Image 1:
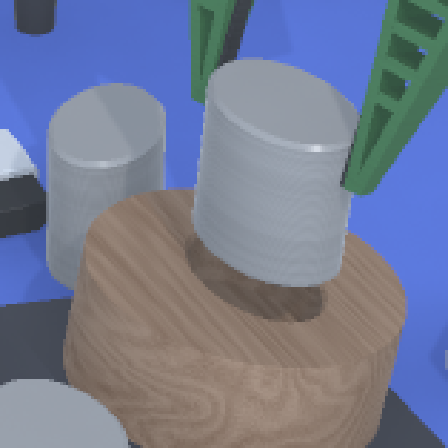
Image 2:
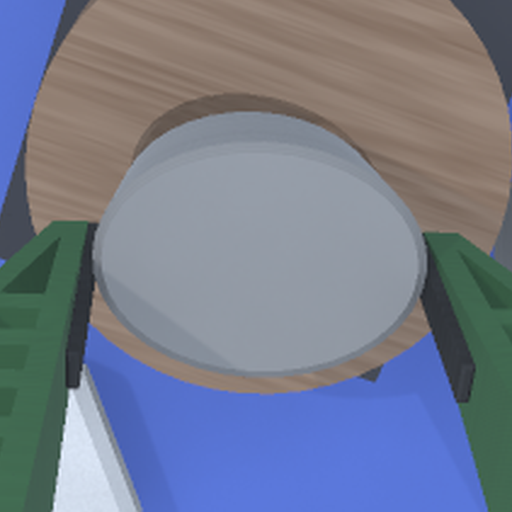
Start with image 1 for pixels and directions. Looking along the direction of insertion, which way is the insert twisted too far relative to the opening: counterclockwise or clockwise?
counterclockwise
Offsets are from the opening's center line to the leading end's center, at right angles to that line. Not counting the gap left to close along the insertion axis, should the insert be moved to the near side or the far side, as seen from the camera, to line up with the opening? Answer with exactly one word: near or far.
far
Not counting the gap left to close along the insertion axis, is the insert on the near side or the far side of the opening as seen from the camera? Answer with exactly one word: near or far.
near
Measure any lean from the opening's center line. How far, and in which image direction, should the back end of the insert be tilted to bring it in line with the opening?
4° to the right
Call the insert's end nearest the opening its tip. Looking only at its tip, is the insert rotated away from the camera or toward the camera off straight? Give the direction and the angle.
Away from the camera, 8°
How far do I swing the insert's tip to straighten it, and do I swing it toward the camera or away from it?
8°, toward the camera
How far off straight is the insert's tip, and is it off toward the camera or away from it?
8°, away from the camera
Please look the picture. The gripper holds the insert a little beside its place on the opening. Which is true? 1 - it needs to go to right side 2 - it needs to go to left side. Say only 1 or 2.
2
